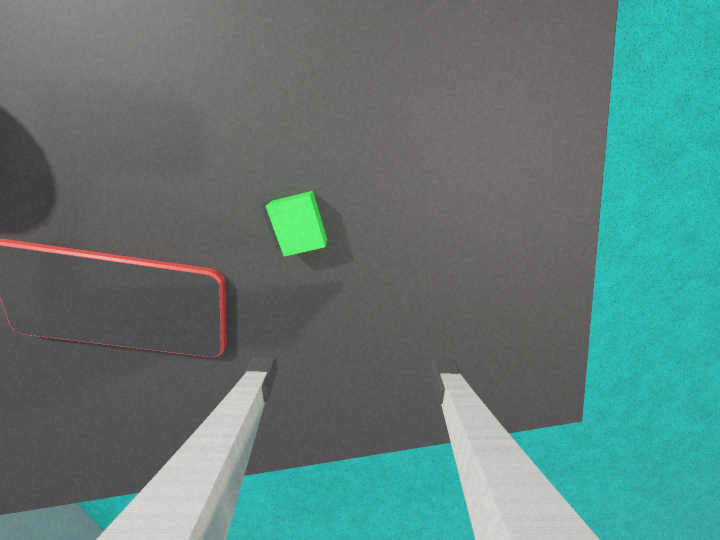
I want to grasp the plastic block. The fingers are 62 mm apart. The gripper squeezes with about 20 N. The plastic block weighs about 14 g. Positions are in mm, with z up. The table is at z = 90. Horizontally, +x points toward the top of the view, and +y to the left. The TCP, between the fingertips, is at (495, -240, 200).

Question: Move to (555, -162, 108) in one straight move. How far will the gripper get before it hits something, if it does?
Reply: All the way

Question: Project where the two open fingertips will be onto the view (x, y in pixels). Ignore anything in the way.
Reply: (170, 179) and (275, 181)
